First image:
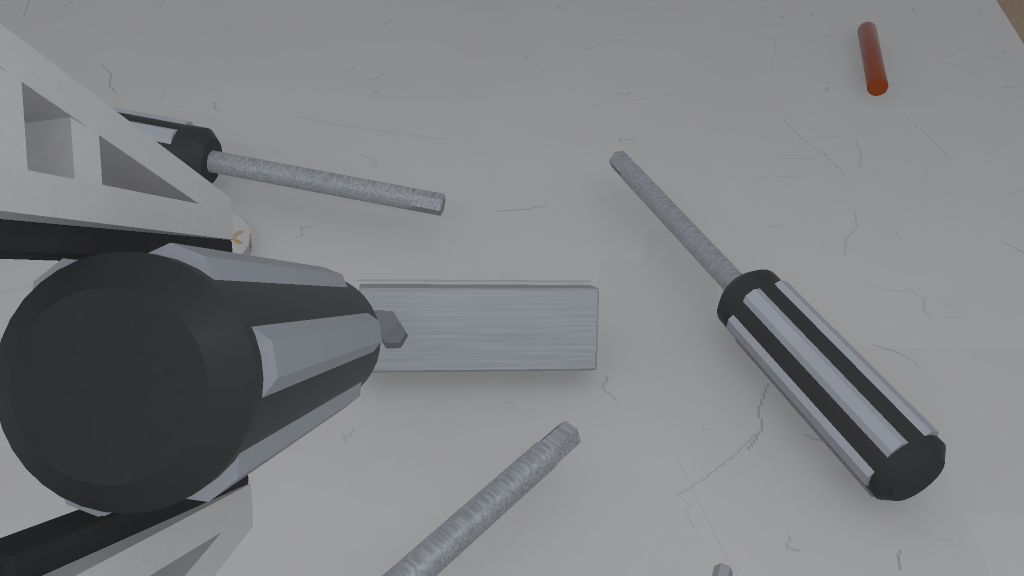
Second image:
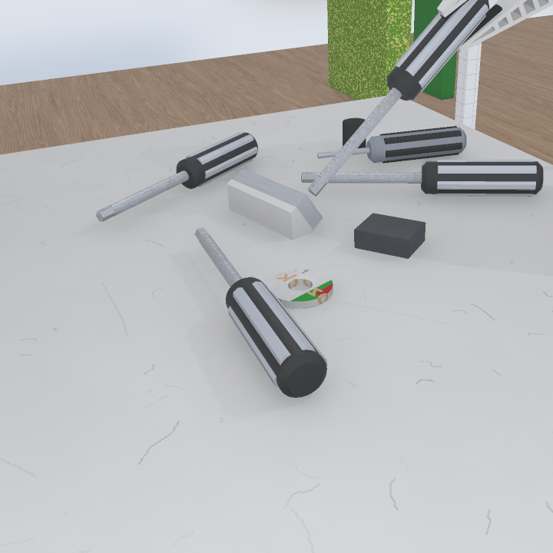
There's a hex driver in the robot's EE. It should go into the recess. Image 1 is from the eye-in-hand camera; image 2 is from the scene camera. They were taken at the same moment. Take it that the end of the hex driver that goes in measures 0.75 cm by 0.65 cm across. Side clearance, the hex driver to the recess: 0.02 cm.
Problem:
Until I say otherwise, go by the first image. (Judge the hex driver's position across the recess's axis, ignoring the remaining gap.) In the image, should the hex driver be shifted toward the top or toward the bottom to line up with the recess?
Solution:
Toward the bottom
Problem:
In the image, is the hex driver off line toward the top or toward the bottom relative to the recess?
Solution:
Toward the top
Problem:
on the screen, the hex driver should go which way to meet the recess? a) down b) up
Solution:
a
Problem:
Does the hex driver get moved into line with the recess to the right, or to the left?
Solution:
right
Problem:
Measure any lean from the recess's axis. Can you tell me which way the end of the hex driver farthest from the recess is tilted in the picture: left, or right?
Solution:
Left
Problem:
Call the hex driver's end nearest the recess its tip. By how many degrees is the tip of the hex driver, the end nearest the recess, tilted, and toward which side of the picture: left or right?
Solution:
8.1° to the right
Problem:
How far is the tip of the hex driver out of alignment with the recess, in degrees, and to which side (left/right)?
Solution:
8.1 degrees, right
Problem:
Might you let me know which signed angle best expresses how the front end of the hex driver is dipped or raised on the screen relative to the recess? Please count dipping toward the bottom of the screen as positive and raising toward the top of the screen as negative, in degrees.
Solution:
+6.8°
